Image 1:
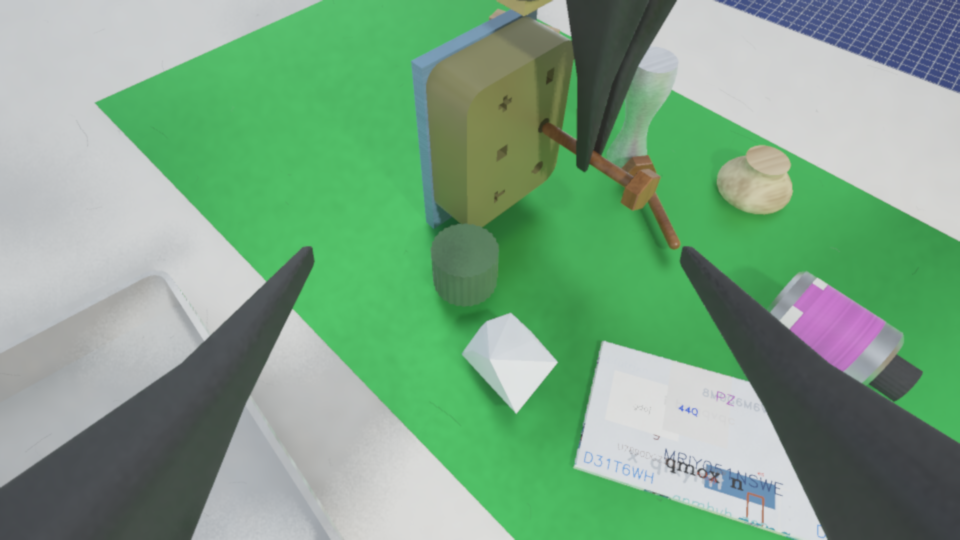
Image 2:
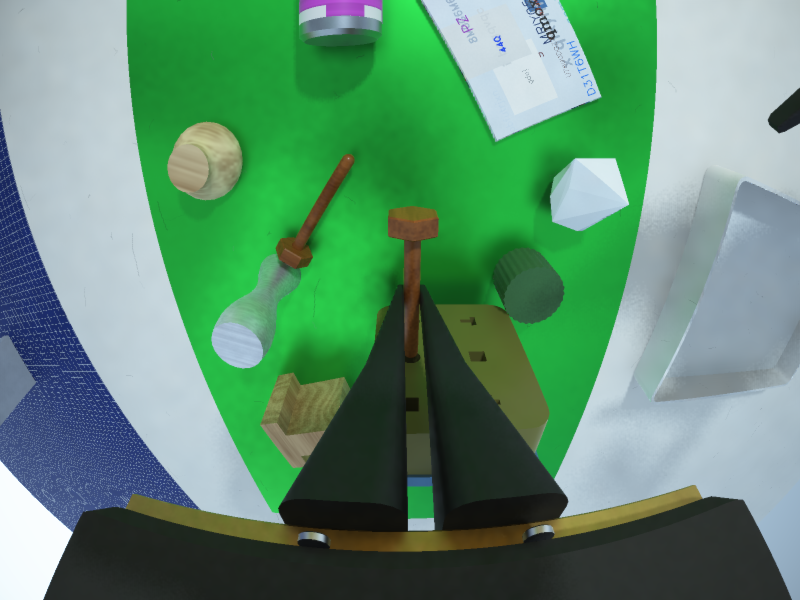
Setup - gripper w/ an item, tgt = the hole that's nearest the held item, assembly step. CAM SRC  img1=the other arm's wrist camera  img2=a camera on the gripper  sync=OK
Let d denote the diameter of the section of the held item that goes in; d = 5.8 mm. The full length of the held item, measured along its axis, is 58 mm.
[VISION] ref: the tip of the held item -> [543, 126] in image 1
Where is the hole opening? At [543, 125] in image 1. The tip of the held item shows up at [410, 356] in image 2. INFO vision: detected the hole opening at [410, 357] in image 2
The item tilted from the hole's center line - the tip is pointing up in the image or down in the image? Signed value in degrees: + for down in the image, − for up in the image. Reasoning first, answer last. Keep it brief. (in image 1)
Tip at [543, 126]
50 mm back along its center line: [631, 183]
If it were straight, that would be at [631, 183]
The difference has a component of 0.1 px down in the image
At about 2.46 px/mm, that's 0.1 / 2.46 = 0.0 mm
Its rear end leans asin(0.0 / 50) = 0° that way
Answer: 0

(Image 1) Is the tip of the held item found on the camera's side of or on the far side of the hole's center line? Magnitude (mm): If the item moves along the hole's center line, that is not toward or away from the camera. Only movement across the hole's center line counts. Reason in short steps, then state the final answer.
Image 1: tip at [543, 126], hole at [543, 125]
Image 2: tip at [410, 356], hole at [410, 357]
Let g be the gap along the axis, d the offset away from image 1's camera, and s the offset downward in image 1
s ≈ 0.2 mm
In image 1 it looks 0.3 mm out along the axis: 0.88 g + 0.47 d = 0.3
In image 2 it looks -0.1 mm across the axis (right is positive): -0.72 d + 0.69 s = -0.1
Solving: g = 0.2 mm, d = 0.3 mm
Answer: 0.3 mm to the far side

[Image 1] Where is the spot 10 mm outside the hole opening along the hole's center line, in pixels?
[560, 136]

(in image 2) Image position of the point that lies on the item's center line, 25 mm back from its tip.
[411, 301]

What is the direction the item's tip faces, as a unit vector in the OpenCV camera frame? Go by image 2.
[0.00, 0.87, 0.49]

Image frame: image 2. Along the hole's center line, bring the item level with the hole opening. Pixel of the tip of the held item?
[410, 356]

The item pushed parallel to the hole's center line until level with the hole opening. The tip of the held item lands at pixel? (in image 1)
[543, 126]
